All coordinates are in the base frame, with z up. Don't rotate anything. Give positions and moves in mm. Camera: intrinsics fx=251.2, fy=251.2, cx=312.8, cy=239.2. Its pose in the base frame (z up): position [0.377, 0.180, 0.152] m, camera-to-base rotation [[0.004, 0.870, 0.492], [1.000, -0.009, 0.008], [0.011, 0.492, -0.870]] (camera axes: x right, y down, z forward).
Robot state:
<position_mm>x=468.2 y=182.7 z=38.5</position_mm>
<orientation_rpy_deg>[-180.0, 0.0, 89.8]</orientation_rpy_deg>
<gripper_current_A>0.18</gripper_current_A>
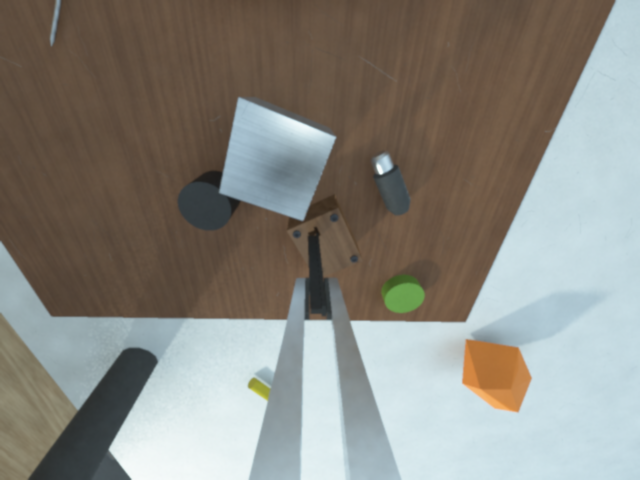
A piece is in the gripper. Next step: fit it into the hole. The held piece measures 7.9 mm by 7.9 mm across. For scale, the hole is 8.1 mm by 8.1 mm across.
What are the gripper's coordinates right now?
x=468.2 y=182.7 z=38.5

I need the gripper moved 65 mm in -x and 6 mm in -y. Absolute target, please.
x=403.2 y=176.7 z=38.5
